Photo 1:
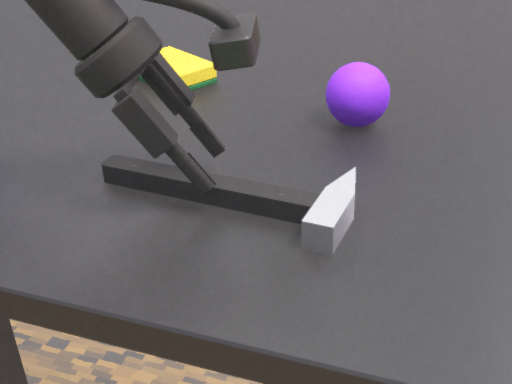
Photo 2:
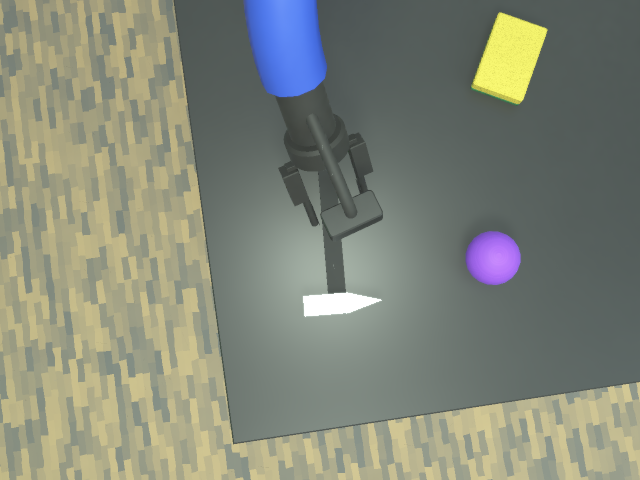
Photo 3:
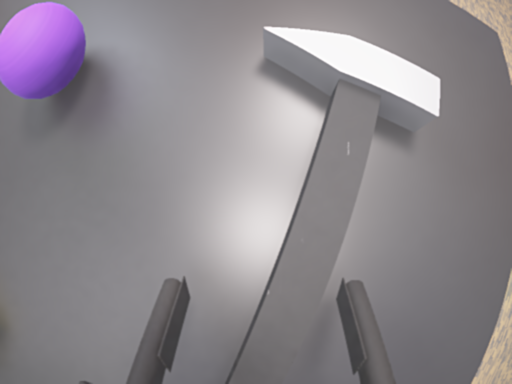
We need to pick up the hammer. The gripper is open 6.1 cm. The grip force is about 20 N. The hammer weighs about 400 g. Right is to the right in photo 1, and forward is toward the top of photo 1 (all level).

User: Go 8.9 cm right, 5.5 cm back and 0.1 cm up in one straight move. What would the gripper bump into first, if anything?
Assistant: The hammer
